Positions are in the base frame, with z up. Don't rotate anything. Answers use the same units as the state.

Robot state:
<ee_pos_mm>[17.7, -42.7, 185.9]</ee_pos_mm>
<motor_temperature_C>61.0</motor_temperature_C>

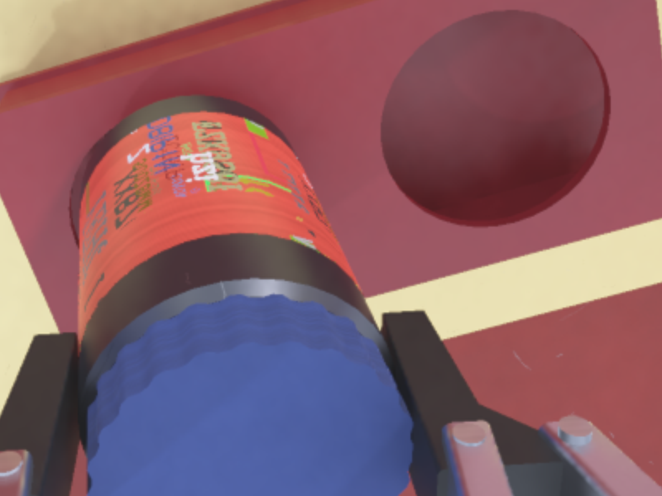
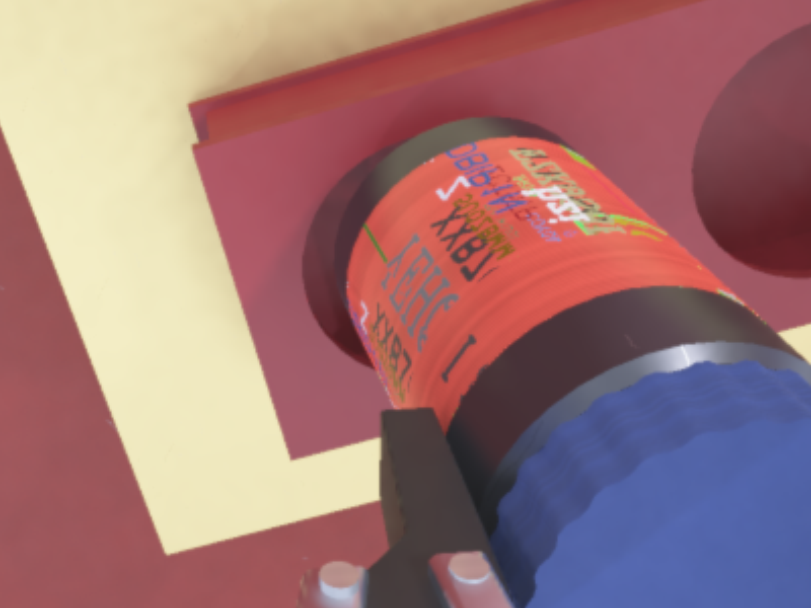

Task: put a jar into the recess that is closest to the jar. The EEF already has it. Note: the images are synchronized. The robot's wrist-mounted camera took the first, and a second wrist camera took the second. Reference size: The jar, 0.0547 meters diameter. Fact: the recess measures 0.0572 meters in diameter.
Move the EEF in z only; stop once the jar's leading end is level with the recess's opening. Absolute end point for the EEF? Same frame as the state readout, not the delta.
[17.7, -42.7, 179.7]

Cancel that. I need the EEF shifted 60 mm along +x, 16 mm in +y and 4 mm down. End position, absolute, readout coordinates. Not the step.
[77.7, -26.7, 181.9]
